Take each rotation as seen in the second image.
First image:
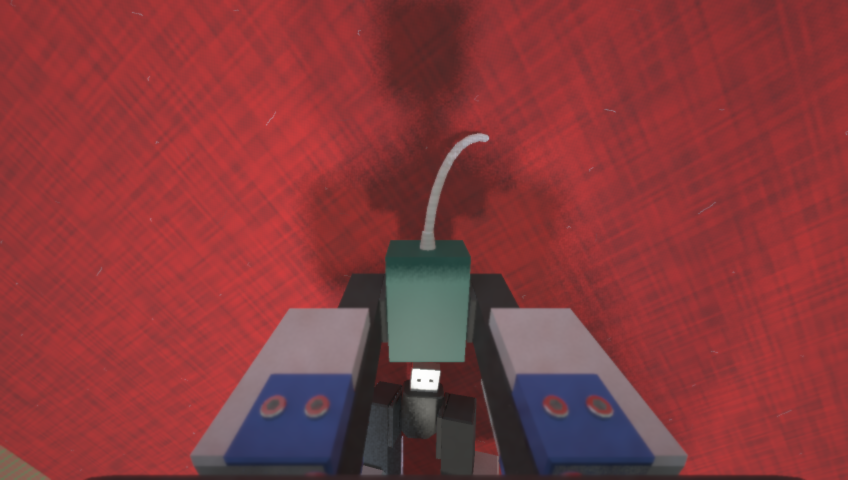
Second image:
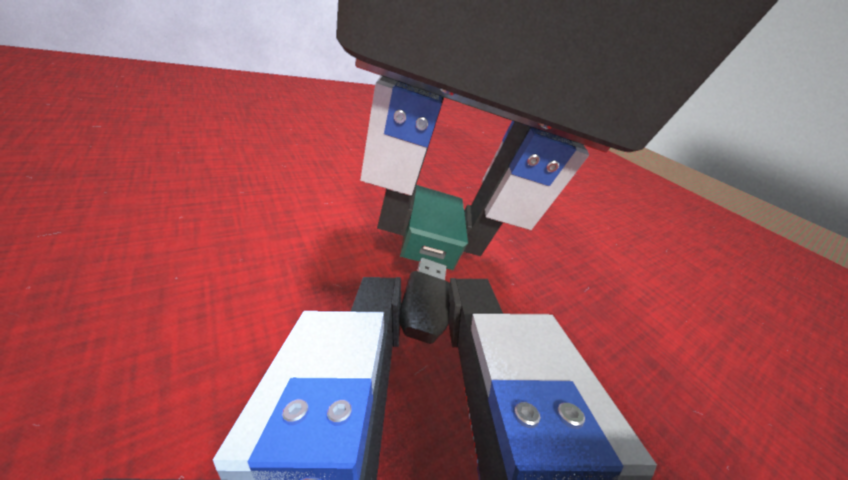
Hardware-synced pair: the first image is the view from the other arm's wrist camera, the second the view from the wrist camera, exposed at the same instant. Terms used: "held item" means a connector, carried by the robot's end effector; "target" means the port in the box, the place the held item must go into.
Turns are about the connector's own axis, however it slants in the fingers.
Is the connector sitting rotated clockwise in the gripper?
yes
